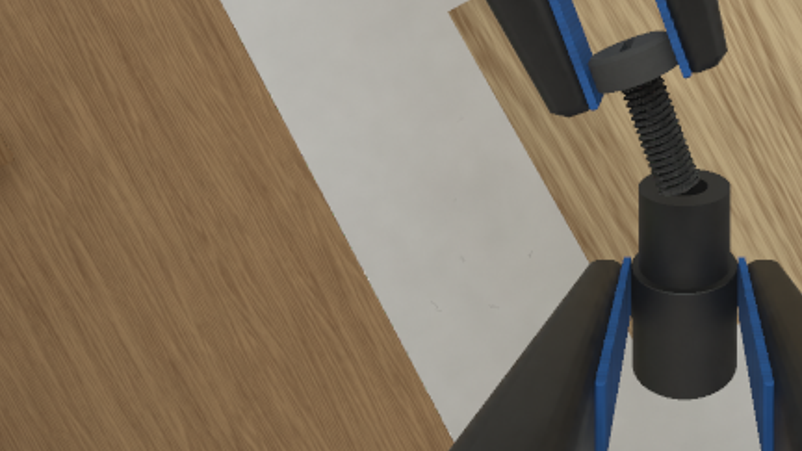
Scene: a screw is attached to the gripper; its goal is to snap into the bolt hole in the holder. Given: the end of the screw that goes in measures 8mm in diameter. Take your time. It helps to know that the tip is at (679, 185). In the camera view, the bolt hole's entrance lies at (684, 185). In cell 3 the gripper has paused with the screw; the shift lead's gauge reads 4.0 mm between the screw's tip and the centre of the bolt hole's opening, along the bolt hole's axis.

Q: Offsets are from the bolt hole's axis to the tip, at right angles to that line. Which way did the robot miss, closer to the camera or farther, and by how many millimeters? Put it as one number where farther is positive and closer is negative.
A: -9.5 mm

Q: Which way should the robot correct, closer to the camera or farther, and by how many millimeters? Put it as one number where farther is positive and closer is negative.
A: +9.5 mm

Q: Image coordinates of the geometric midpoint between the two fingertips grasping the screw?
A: (643, 86)

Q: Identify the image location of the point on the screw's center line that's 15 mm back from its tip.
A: (650, 108)

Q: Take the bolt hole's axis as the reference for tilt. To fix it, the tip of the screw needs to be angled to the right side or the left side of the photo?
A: It needs to be angled to the left side.

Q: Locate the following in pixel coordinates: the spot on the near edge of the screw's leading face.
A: (679, 194)

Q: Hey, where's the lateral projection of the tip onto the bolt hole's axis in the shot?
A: (684, 165)
